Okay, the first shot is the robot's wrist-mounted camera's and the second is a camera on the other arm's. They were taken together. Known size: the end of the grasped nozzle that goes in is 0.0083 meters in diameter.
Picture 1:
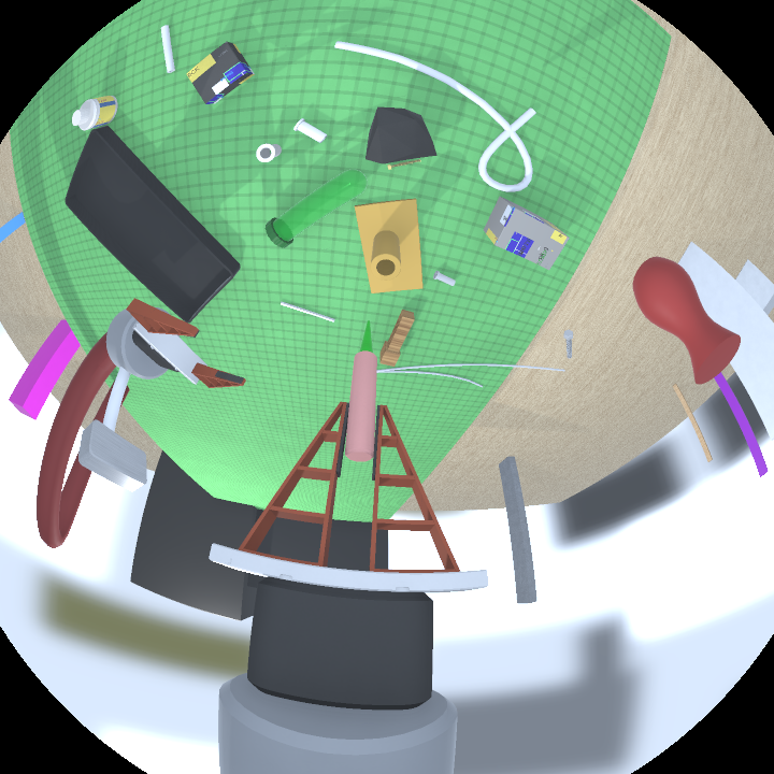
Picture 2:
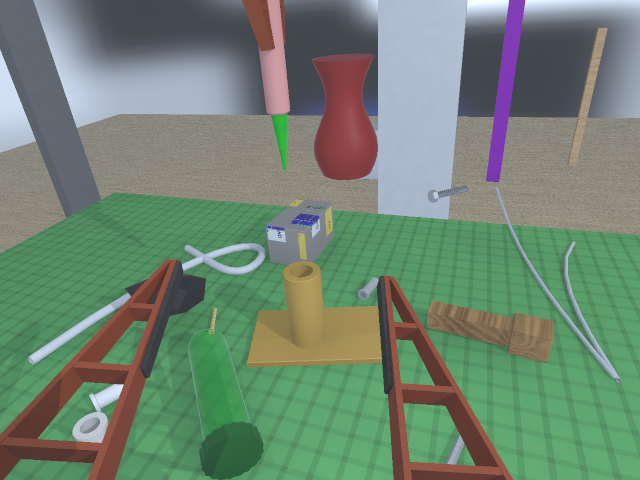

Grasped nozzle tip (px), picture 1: (368, 321)
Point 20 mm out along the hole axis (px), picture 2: (298, 243)
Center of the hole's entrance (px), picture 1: (385, 267)
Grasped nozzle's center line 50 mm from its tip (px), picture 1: (363, 389)
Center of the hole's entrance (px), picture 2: (301, 270)
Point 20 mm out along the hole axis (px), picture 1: (385, 280)
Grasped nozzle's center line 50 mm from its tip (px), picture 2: (273, 69)
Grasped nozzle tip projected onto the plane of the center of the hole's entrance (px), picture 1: (373, 266)
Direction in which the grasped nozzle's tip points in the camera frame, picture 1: [0.00, -0.78, 0.63]
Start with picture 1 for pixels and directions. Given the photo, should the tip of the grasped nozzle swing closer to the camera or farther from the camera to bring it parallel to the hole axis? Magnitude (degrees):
0°
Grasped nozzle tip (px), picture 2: (285, 170)
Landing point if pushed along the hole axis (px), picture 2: (297, 279)
